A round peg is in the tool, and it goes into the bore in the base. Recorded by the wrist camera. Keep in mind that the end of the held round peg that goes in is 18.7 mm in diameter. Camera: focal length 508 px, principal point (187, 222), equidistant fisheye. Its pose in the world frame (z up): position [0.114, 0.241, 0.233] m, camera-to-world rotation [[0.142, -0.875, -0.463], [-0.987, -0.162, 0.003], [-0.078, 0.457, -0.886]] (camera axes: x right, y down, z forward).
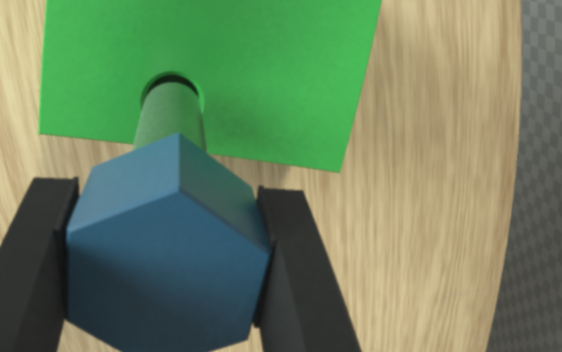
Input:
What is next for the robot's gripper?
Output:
It's lined up and straight, so guide it straight in.
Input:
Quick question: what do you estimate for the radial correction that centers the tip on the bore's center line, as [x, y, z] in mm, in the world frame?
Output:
[0.1, 0.0, 0.0]
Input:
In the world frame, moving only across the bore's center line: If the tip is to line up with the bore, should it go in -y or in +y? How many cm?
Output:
0.00 cm
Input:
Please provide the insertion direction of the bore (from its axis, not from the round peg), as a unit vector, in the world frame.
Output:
[0.00, 0.09, -1.00]
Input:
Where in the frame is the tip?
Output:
(172, 110)
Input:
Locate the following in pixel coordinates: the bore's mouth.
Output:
(172, 102)
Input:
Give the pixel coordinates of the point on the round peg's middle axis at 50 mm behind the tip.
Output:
(169, 168)
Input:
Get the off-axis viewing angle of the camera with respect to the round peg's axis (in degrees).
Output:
15°
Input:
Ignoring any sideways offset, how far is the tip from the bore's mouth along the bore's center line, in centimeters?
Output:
Unclear when looking along the axis: probably 0.10 to 1.90 cm. A look from the side would help.
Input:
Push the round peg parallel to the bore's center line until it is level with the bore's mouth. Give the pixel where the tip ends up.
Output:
(172, 102)
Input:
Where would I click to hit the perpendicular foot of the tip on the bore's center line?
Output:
(171, 110)
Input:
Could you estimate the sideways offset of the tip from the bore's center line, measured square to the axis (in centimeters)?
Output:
0.01 cm
